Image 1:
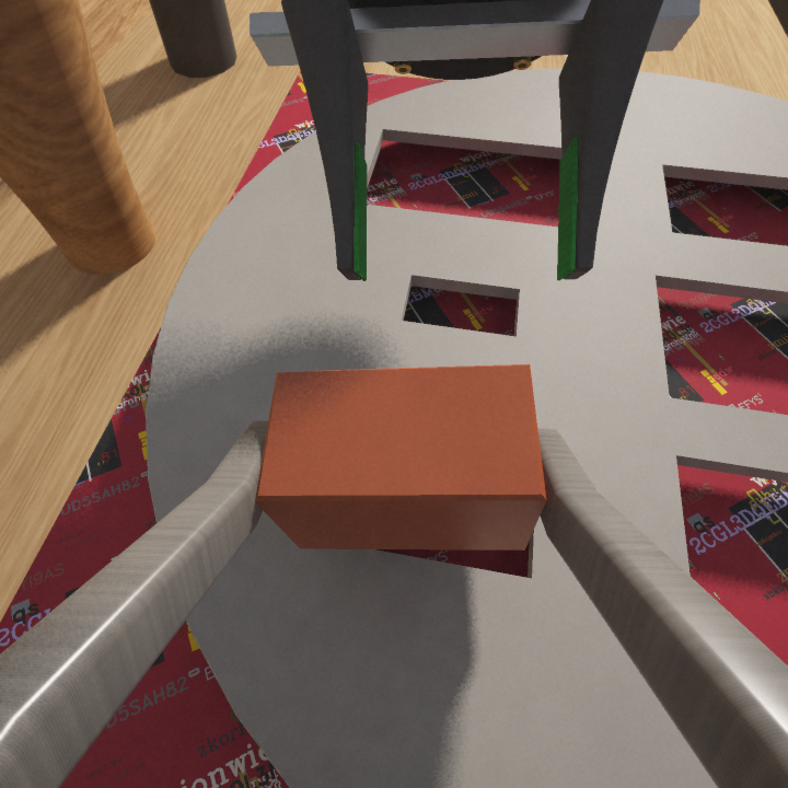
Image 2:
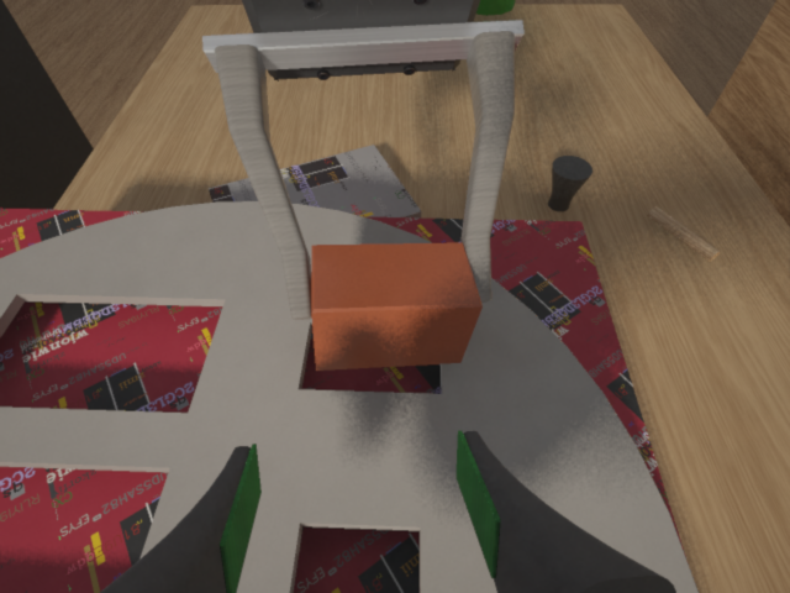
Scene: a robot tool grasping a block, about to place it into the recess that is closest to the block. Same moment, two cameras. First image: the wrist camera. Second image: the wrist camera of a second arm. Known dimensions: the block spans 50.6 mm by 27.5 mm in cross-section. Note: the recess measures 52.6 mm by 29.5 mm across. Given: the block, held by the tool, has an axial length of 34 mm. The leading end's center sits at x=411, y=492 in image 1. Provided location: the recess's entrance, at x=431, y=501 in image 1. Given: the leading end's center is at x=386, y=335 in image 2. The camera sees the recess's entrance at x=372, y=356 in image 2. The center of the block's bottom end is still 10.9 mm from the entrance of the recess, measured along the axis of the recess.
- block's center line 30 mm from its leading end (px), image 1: x=399, y=436
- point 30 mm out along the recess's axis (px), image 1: x=440, y=449
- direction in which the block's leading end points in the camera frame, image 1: [0.10, 0.51, 0.85]
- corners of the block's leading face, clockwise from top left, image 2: x=318, y=309, x=444, y=305, x=458, y=362, x=318, y=369
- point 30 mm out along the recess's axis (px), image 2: x=368, y=310
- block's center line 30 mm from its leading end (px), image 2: x=393, y=281
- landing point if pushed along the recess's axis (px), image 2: x=386, y=350
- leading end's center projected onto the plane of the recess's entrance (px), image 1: x=410, y=508
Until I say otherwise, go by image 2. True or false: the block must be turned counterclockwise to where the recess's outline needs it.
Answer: False
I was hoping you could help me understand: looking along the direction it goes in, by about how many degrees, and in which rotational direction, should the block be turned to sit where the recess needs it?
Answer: 8° clockwise
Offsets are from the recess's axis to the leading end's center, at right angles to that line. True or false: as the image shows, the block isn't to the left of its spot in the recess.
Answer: True
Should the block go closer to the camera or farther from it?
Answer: Closer
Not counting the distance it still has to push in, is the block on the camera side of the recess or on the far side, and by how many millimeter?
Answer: On the far side, 2.2 mm.
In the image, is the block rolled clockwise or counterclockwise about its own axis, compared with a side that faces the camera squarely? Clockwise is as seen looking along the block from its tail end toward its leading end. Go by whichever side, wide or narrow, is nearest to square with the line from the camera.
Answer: counterclockwise
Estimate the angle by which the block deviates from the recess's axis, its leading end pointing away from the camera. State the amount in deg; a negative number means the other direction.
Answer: -2
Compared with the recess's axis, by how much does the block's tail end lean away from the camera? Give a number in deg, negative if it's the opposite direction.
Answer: 2
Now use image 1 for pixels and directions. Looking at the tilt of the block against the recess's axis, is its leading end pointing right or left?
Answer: right
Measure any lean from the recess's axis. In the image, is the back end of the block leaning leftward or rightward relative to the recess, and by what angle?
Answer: Leftward, 5°
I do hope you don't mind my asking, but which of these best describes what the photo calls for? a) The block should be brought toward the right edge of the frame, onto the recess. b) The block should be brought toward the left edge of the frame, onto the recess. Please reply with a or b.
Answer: a
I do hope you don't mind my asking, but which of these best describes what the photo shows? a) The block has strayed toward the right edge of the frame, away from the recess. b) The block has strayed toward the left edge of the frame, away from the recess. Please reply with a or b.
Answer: b
